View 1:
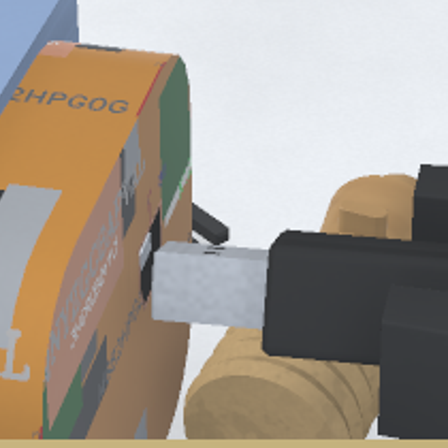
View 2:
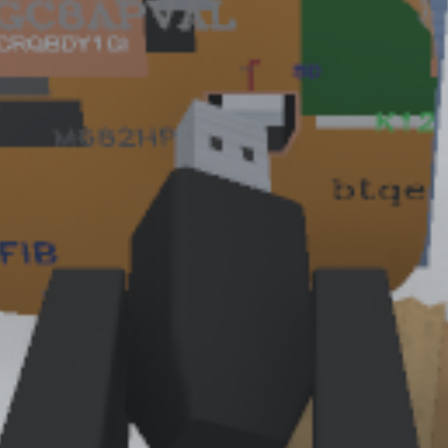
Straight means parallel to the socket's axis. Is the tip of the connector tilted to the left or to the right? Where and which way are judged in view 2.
The tip is tilted to the left.
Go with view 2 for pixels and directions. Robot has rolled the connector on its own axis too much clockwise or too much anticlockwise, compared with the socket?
clockwise
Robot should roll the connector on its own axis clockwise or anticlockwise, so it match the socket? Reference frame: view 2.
anticlockwise
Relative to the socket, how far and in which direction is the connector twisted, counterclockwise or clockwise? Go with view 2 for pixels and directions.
It's twisted 27° clockwise.
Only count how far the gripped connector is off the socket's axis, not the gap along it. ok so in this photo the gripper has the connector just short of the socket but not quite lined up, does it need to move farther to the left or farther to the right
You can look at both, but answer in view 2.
farther to the right
